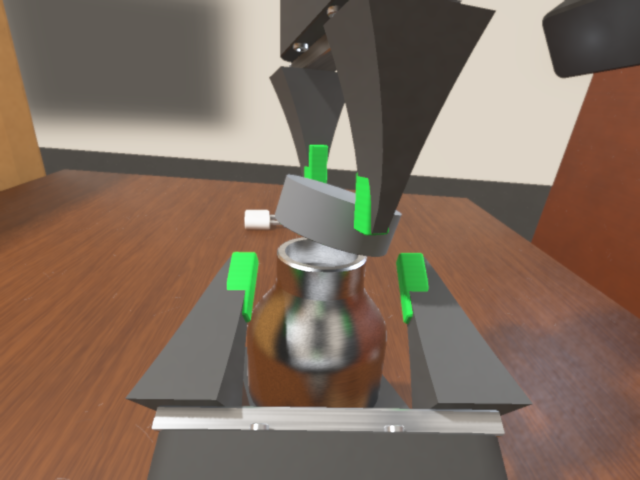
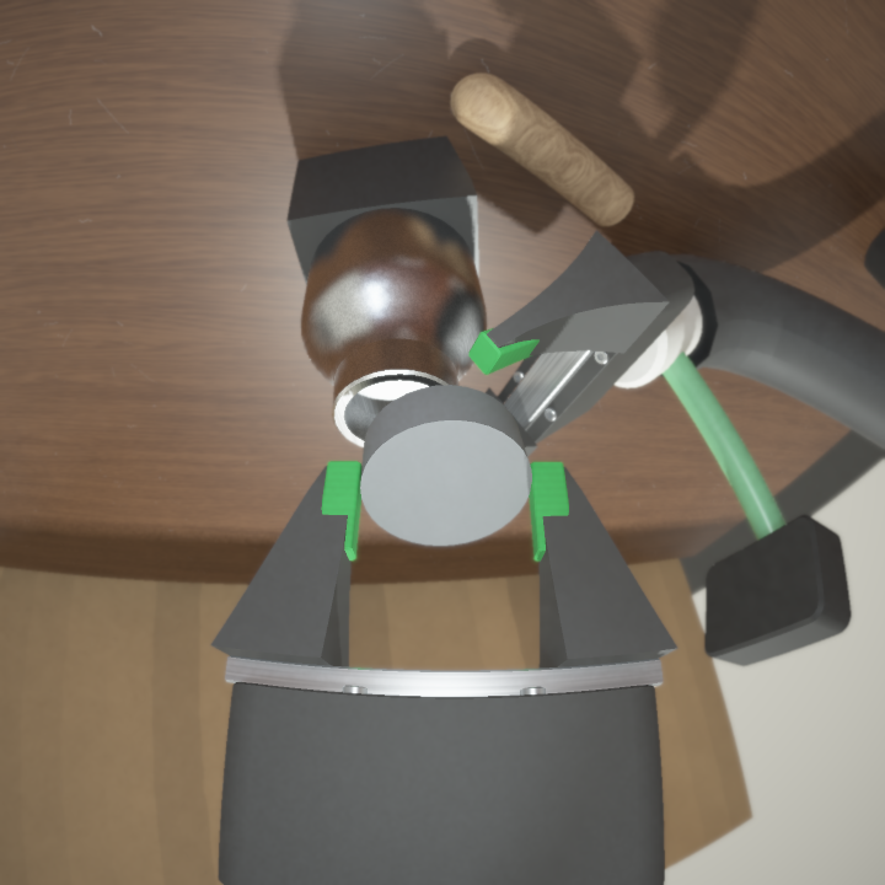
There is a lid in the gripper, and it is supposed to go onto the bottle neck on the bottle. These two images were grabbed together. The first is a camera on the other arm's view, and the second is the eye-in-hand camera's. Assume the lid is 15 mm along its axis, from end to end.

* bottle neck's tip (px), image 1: (321, 251)
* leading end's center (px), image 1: (330, 233)
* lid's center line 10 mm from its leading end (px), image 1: (339, 206)
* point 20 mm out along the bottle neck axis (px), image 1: (324, 202)
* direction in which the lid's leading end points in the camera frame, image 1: [-0.31, 0.92, 0.23]
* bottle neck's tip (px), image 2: (397, 416)
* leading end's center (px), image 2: (442, 451)
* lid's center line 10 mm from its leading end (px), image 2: (445, 477)
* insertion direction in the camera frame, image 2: [-0.08, -0.82, 0.57]
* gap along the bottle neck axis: 11.8 mm
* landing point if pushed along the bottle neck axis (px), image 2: (439, 416)
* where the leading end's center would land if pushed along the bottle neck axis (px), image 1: (328, 262)

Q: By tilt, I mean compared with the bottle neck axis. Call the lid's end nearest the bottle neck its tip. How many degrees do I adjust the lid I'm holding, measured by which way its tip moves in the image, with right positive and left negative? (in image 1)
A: 15°

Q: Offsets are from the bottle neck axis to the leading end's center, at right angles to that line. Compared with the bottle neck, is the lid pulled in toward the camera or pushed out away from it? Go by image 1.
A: Pulled in

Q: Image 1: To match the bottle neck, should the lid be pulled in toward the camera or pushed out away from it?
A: Pushed out

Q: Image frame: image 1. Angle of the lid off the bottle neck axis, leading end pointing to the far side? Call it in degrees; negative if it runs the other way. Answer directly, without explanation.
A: -7

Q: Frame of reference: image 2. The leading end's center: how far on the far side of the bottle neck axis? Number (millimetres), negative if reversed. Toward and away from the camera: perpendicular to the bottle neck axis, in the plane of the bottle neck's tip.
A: 1.4

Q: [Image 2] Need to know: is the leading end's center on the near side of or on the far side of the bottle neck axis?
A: far side
